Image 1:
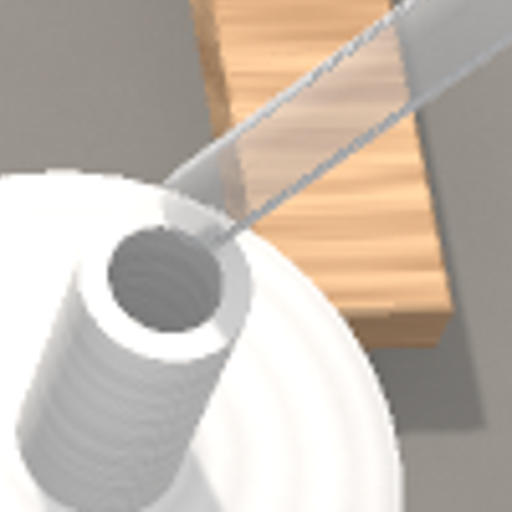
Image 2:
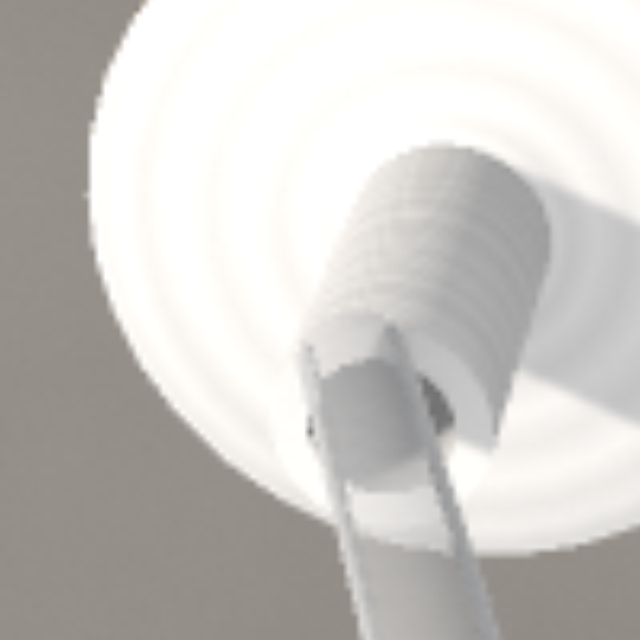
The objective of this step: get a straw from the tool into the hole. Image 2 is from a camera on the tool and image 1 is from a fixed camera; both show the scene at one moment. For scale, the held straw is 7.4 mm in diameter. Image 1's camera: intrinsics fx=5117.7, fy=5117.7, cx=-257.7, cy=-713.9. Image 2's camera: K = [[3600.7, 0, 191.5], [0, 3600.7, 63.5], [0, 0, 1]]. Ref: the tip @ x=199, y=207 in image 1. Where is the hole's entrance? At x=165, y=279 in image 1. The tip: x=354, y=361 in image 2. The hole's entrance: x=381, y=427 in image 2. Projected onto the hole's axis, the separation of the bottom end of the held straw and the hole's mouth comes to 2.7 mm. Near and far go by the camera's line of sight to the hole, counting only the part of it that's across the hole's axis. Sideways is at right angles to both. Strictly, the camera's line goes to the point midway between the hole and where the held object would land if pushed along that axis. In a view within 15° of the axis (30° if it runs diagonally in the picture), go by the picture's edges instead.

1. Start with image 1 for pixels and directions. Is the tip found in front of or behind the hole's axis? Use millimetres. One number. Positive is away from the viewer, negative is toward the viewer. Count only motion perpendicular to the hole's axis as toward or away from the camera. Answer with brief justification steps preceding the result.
Image 1: tip at x=199, y=207, hole at x=165, y=279
Image 2: tip at x=354, y=361, hole at x=381, y=427
Let g be the gap along the axis, d the offset away from image 1's camera, and s the offset to the right in image 1
s ≈ 0.3 mm
In image 1 it looks 6.7 mm out along the axis: 0.5 g + 0.87 d = 6.7
In image 2 it looks -3.4 mm out along the axis: 0.48 g - 0.73 d - 0.48 s = -3.4
Solving: g = 2.6 mm, d = 6.2 mm
Answer: 6.2

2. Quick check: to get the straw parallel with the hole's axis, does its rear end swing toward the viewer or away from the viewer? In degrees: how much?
1° away
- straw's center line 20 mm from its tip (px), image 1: x=307, y=130
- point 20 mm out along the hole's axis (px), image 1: x=212, y=167
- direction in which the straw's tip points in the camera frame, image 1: [-0.38, 0.47, 0.80]
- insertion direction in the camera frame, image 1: [-0.13, 0.61, 0.78]
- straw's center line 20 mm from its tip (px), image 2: x=390, y=491
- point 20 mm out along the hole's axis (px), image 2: x=327, y=574
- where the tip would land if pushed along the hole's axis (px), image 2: x=361, y=344
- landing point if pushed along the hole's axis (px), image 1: x=193, y=222
